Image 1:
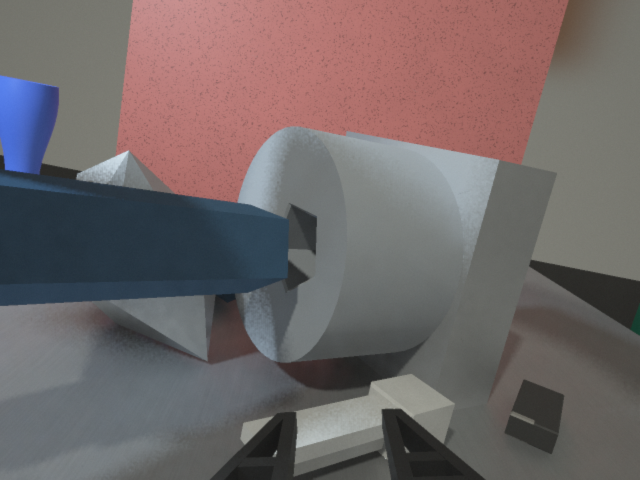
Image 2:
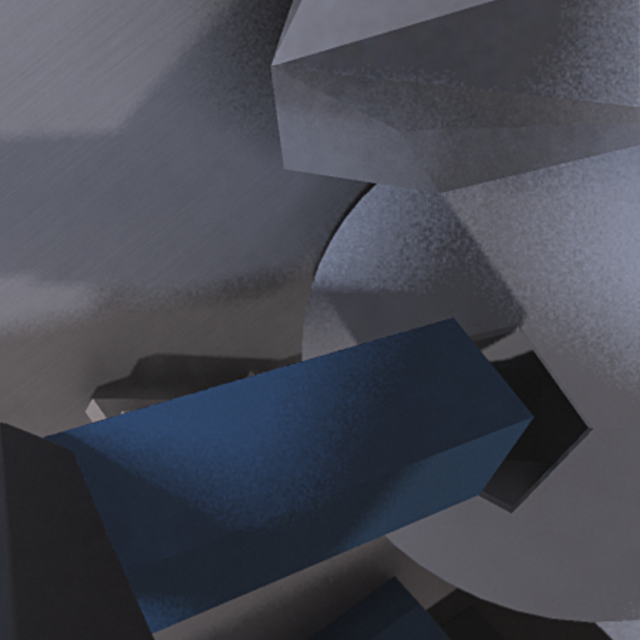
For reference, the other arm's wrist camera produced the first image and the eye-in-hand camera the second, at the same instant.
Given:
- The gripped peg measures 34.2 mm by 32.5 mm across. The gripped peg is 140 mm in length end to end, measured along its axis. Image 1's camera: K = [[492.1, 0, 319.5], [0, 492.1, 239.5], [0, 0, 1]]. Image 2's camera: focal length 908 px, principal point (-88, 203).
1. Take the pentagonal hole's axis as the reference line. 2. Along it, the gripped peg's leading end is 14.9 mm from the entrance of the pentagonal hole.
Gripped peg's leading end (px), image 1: (259, 248)
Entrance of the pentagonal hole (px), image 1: (294, 247)
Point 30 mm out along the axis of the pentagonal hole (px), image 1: (223, 243)
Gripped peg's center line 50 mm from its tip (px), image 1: (141, 243)
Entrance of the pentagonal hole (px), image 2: (483, 413)
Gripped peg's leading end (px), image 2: (438, 401)
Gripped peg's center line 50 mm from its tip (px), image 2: (248, 468)
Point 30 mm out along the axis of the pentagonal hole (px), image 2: (397, 403)
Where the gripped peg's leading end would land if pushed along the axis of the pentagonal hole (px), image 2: (479, 406)
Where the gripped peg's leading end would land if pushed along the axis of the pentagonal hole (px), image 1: (293, 250)
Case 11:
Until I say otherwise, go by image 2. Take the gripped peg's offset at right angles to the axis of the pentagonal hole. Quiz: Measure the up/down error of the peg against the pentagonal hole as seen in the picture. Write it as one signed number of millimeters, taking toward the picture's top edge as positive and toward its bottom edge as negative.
+1.1 mm
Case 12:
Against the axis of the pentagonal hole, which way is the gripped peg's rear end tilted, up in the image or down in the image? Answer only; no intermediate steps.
Down
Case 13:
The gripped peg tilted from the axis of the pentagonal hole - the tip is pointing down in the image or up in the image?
Up
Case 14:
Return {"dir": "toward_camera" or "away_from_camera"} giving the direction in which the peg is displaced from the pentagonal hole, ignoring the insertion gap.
{"dir": "away_from_camera"}
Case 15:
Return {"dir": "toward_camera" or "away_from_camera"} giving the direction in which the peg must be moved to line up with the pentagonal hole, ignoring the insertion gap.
{"dir": "toward_camera"}
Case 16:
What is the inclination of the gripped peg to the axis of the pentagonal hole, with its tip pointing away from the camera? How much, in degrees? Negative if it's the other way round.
-7.2
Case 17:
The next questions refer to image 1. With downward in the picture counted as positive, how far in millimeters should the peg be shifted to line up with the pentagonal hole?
-1.1 mm
